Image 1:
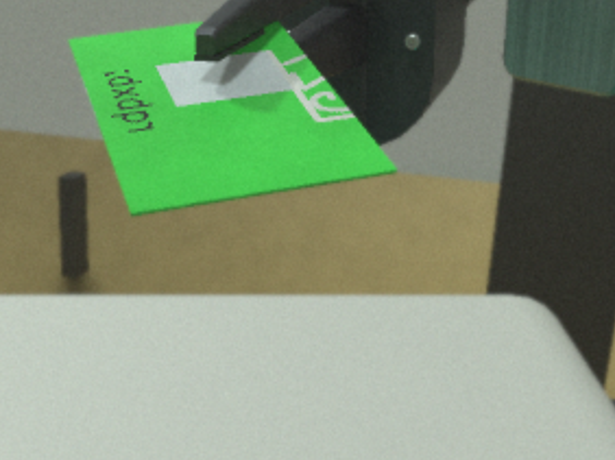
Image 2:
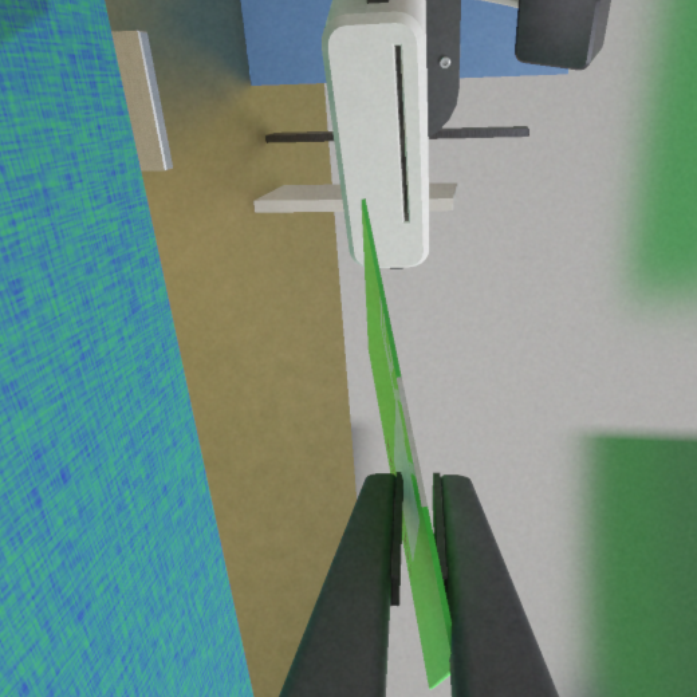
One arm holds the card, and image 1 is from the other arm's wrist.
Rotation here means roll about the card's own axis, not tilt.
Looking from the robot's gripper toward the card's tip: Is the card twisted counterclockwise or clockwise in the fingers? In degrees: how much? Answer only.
1° clockwise

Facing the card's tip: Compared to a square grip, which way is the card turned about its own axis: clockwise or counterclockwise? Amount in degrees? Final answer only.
1° counterclockwise

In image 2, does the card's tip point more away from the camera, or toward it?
Away

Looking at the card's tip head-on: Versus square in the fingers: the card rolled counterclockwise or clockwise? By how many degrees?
1° counterclockwise

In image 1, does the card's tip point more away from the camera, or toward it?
Toward

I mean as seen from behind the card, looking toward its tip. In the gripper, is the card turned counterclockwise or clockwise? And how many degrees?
1° clockwise
